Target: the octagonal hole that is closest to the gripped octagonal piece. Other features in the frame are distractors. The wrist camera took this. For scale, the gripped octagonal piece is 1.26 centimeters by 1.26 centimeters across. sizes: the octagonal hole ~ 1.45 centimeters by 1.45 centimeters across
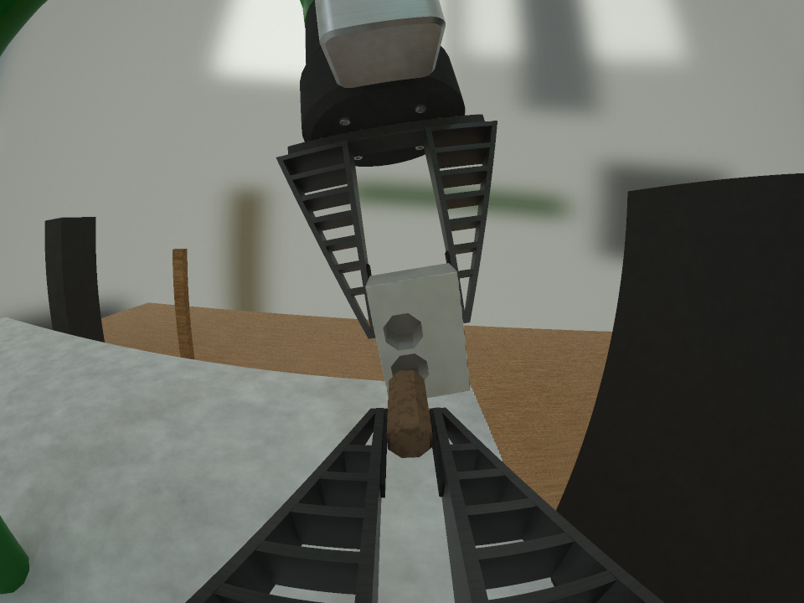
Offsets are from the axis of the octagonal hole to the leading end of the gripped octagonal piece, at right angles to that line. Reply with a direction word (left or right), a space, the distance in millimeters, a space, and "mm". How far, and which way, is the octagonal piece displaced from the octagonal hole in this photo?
left 2 mm
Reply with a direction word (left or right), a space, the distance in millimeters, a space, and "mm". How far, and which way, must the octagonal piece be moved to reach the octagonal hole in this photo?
right 2 mm
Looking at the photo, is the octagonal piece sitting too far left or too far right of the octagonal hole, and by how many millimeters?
Too far left, 2 mm
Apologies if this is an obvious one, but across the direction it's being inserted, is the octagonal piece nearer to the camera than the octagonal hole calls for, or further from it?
nearer
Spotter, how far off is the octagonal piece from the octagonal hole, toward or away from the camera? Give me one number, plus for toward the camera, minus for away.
+1 mm
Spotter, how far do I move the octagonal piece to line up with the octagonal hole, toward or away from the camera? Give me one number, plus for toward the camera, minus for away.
-1 mm
